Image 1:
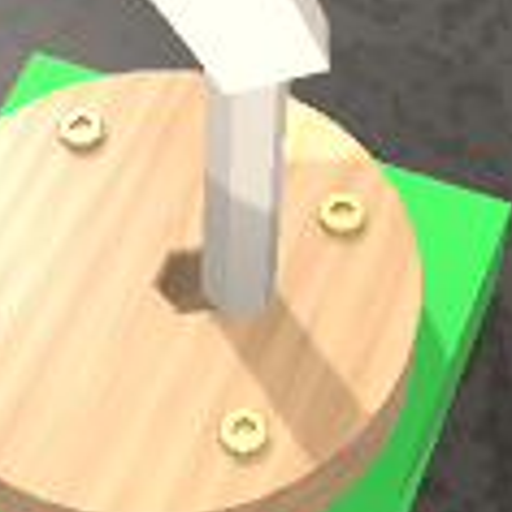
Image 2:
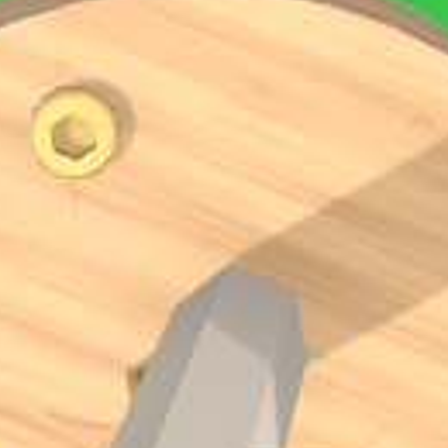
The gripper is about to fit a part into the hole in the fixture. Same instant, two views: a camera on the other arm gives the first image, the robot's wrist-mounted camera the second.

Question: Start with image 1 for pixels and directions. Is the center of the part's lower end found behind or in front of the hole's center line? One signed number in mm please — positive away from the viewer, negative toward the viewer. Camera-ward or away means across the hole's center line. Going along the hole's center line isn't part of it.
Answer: -2.5
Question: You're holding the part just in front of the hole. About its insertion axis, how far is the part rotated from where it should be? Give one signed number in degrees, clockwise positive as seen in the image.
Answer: -3°
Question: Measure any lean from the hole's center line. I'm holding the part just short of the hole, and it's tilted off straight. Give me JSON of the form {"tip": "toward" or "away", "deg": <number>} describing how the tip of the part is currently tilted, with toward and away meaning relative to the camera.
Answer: {"tip": "toward", "deg": 8}
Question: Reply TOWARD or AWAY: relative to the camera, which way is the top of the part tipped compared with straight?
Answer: AWAY
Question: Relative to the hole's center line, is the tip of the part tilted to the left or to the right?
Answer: left
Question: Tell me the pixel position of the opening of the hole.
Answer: [196, 279]
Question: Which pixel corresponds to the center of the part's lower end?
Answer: [238, 292]
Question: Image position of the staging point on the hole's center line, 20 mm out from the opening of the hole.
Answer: [189, 185]
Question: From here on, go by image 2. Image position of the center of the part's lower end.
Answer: [241, 330]
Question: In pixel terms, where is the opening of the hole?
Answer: [204, 403]
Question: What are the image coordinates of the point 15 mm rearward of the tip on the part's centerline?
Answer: [217, 400]
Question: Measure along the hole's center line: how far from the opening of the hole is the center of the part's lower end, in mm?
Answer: 0.7 mm
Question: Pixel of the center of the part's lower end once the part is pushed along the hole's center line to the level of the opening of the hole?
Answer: [241, 326]
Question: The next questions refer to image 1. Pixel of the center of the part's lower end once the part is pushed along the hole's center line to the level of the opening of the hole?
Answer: [238, 295]
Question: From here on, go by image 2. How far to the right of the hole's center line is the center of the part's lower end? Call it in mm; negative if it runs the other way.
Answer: 2.9
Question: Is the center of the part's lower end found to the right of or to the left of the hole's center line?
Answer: right
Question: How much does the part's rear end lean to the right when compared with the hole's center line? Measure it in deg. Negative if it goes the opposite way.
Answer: -8
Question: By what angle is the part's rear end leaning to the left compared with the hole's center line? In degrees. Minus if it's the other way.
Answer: 8
